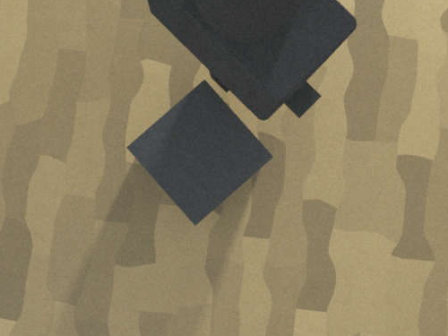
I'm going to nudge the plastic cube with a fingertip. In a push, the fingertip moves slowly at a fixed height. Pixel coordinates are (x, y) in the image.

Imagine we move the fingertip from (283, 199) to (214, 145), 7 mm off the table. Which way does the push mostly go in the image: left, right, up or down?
left

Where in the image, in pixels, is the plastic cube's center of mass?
(199, 155)

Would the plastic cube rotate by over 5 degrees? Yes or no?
Yes
